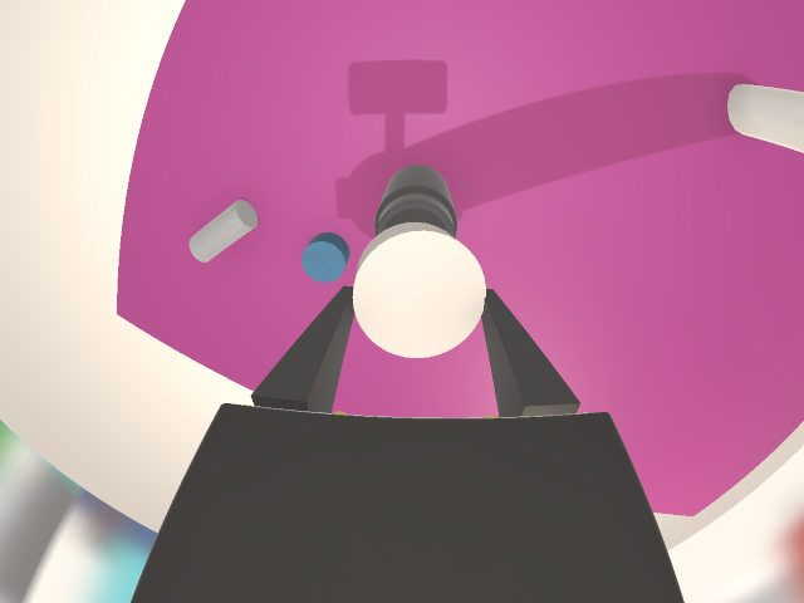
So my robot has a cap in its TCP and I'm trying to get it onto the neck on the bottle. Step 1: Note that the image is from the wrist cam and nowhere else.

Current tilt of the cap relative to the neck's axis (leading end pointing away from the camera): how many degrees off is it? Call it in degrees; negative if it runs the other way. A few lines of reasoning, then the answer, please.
Leading end at [413, 279]
20 mm back along its center line: [418, 293]
If it were straight, that would be at [412, 301]
The difference has a component of 8.4 px towards the camera
At about 2.15 px/mm, that's 8.4 / 2.15 = 3.9 mm
Its tail end leans asin(3.9 / 20) = 11° that way, so its leading end points away from the camera
Answer: 11
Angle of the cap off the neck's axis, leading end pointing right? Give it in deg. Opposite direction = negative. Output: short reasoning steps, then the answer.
Leading end at [413, 279]
20 mm back along its center line: [418, 293]
If it were straight, that would be at [412, 301]
The difference has a component of 5.6 px right
At about 2.48 px/mm, that's 5.6 / 2.48 = 2.3 mm
Its tail end leans asin(2.3 / 20) = 7° that way, so its leading end points left
Answer: -7
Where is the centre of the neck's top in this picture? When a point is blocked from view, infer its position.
[415, 239]
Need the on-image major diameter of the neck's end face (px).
77 px
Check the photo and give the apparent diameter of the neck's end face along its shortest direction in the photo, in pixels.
71 px
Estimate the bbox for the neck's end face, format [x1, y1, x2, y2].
[376, 202, 453, 274]
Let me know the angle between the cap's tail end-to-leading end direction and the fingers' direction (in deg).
13°
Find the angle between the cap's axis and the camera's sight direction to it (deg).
17°
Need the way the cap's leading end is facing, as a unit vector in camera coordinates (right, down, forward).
[-0.10, -0.32, 0.94]
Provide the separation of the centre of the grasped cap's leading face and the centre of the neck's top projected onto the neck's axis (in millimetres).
50.6 mm
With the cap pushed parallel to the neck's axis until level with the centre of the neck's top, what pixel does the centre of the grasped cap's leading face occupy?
[415, 239]
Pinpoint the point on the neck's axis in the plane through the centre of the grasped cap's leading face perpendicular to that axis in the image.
[413, 279]
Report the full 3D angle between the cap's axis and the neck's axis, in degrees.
13°
